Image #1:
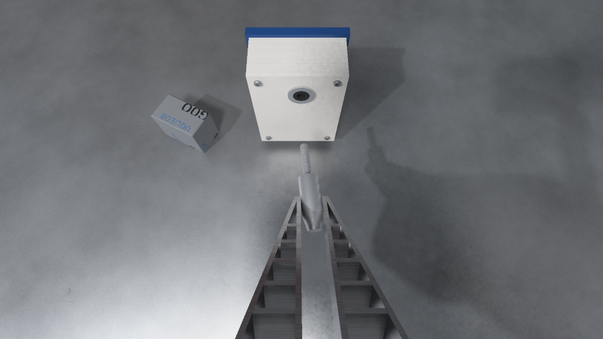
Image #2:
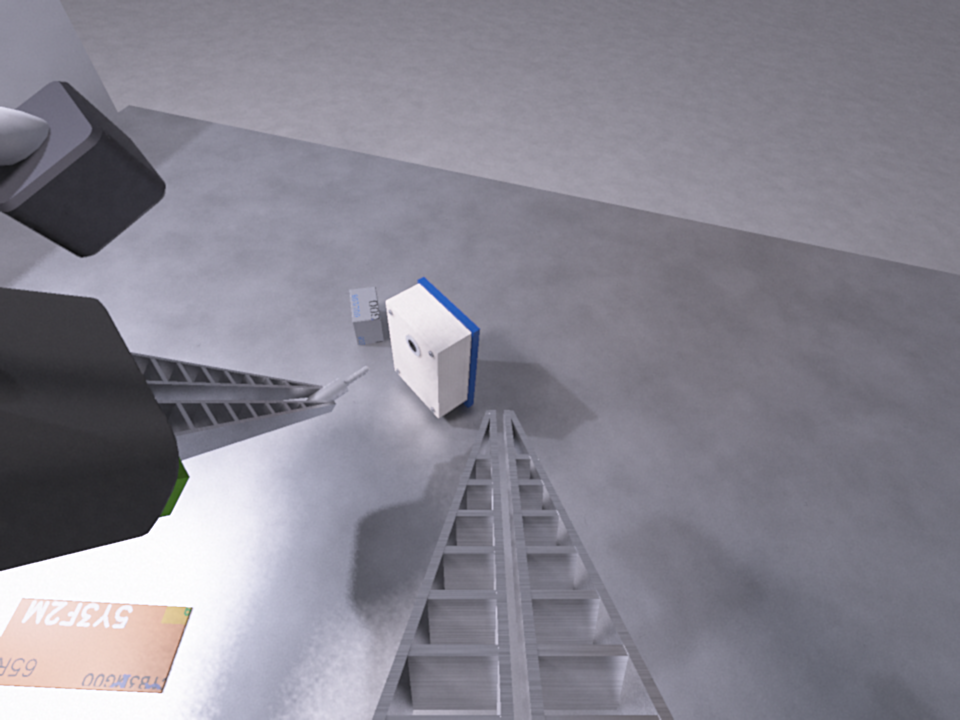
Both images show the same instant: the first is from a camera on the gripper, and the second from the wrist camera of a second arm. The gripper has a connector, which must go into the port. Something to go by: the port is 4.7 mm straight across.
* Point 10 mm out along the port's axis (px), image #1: [301, 111]
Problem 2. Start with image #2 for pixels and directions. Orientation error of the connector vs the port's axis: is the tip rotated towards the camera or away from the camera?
Away
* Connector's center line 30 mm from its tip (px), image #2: [325, 396]
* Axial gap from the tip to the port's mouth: 32.5 mm
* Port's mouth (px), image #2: [412, 345]
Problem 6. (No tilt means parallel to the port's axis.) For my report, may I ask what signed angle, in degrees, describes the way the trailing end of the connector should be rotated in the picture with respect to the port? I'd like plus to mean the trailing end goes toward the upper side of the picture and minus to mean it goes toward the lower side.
+3°
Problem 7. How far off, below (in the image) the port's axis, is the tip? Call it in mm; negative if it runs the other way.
-1.6
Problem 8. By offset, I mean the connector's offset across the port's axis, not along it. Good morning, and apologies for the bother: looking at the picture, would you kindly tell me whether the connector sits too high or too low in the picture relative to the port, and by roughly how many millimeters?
Too high, by 1.6 mm
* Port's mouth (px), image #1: [301, 96]
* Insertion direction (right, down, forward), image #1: [0.00, -0.93, 0.38]
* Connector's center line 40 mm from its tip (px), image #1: [313, 221]
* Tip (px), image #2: [368, 368]
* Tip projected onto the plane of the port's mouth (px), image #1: [303, 91]
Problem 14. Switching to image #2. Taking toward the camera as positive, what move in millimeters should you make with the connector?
-4.4 mm
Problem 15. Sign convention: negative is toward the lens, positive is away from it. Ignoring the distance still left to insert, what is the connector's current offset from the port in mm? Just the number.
-4.4
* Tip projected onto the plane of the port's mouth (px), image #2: [413, 342]
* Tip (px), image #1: [303, 144]
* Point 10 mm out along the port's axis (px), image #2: [399, 353]
